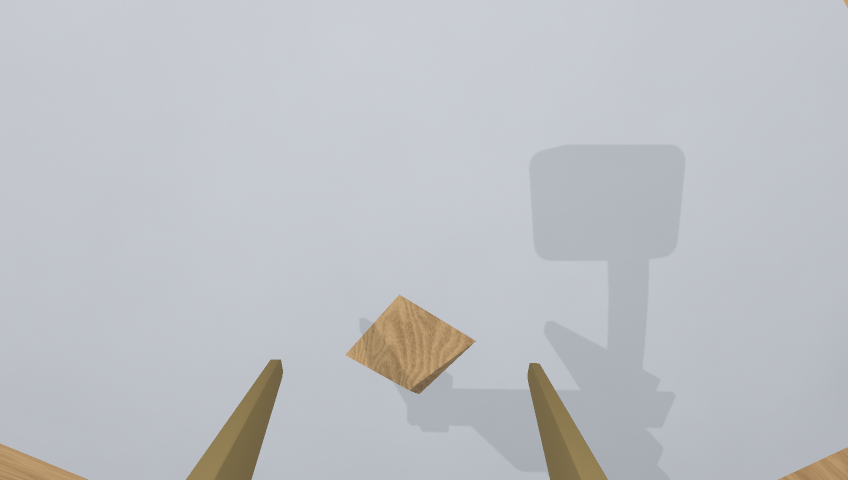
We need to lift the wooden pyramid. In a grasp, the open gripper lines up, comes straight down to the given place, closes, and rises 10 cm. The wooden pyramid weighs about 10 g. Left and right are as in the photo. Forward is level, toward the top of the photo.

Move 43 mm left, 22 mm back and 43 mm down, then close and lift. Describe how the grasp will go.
A finger hits the wooden pyramid on the way in.

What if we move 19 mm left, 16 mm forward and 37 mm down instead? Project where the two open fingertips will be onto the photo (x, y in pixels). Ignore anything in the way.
[254, 262] and [463, 266]

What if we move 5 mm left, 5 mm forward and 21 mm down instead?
[283, 312] and [504, 316]

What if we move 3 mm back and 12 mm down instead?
[293, 344] and [519, 348]

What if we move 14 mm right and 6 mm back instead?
[327, 378] and [567, 382]
